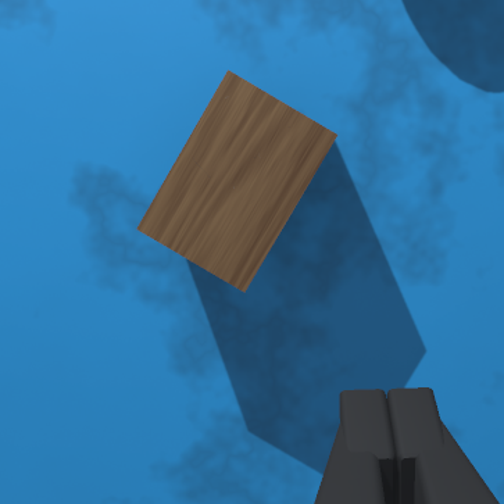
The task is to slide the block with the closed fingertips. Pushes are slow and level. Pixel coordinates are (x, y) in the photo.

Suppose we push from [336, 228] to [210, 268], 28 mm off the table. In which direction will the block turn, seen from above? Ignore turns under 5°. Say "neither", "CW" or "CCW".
CW
